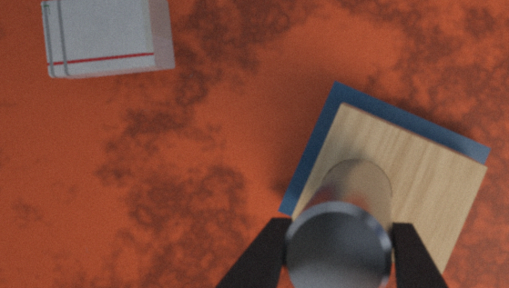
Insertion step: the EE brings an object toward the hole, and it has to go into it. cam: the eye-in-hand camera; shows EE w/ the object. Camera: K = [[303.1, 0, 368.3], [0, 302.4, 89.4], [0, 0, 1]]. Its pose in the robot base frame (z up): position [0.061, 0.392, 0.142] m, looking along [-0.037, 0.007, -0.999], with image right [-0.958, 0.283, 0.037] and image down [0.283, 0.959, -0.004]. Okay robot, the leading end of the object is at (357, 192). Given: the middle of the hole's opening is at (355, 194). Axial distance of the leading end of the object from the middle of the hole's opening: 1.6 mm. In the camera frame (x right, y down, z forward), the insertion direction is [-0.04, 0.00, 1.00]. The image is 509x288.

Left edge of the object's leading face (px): (327, 191)
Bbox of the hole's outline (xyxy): [319, 158, 392, 231]
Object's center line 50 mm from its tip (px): (339, 247)
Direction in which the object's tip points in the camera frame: [0.07, 0.00, 1.00]
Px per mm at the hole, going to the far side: 2.1
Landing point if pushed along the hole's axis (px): (357, 190)
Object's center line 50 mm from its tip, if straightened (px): (356, 247)
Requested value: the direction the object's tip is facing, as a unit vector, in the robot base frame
[-0.10, 0.03, -0.99]
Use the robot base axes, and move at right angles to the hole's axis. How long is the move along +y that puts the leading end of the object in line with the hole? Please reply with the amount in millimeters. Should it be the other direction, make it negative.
+1.6
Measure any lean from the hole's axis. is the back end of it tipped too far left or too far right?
left
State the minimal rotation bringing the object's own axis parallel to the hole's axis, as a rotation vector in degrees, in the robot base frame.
[-2, -6, 0]
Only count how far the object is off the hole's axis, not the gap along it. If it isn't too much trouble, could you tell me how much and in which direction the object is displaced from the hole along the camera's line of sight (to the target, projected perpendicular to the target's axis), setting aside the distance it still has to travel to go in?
1.9 mm toward the camera
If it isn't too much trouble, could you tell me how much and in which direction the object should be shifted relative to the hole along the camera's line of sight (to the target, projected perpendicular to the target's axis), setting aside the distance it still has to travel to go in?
1.9 mm away from the camera
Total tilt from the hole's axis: 6 degrees
